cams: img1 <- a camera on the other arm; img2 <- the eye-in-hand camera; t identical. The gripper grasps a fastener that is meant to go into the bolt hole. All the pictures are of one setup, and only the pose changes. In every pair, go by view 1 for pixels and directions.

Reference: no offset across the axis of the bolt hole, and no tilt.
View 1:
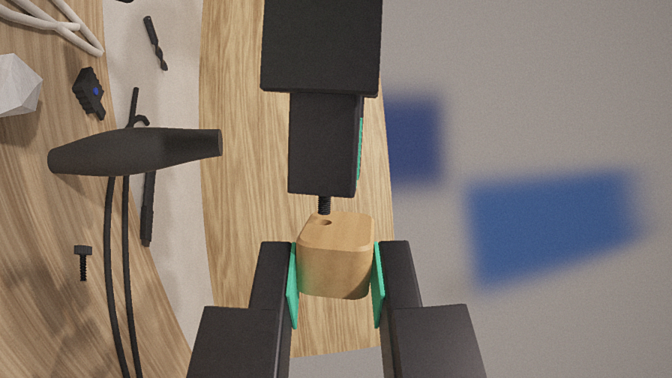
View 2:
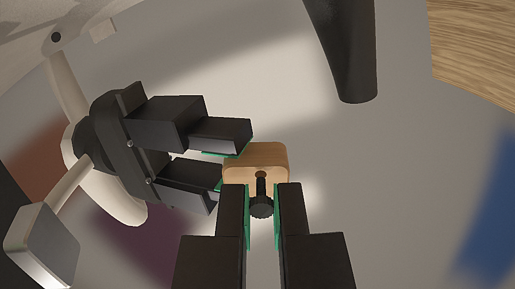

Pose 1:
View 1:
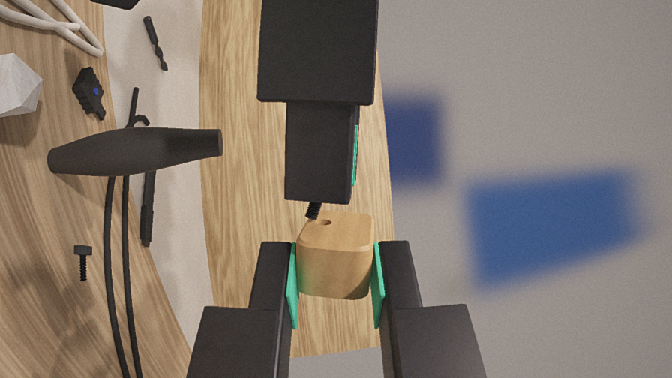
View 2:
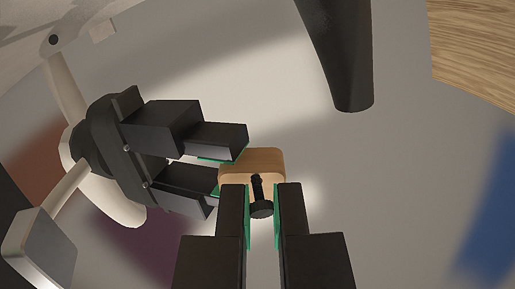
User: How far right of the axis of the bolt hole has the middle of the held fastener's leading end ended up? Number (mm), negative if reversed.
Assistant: -5
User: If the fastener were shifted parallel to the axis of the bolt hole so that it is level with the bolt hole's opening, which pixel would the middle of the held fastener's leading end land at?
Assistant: (310, 221)

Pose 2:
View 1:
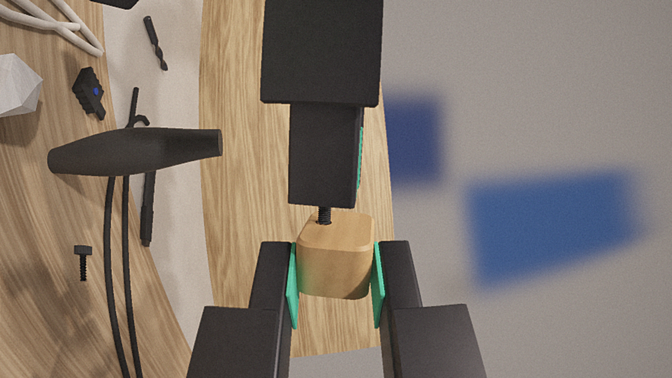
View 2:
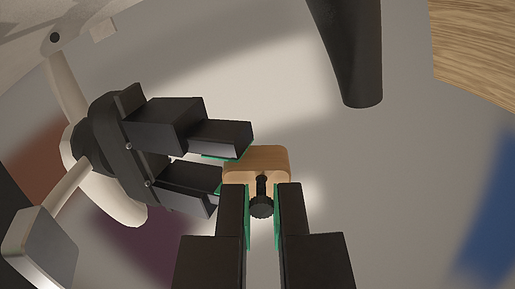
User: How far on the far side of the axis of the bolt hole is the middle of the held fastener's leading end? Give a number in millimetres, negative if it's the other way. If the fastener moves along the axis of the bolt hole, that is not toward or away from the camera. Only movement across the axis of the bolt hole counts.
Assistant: 0
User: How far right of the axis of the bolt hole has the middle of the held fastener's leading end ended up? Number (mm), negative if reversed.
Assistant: 0
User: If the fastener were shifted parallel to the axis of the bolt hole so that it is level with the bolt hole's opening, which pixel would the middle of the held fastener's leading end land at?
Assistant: (324, 222)

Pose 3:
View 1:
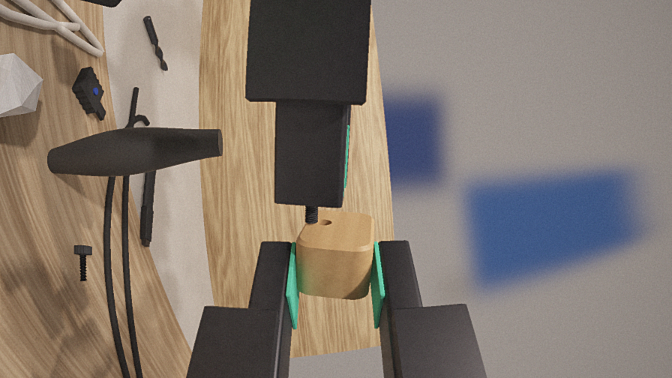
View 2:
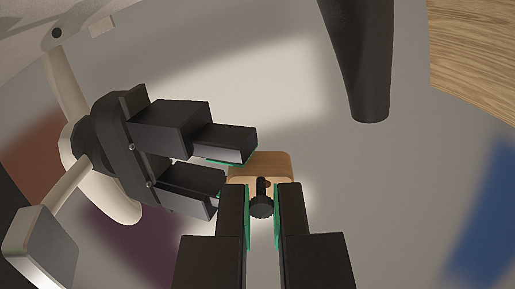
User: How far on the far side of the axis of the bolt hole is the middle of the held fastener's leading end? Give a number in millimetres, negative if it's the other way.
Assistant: -2
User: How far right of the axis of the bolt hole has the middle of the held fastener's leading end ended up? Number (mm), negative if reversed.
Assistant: -5
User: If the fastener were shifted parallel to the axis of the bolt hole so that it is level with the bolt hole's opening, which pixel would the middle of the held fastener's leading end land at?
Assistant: (311, 223)
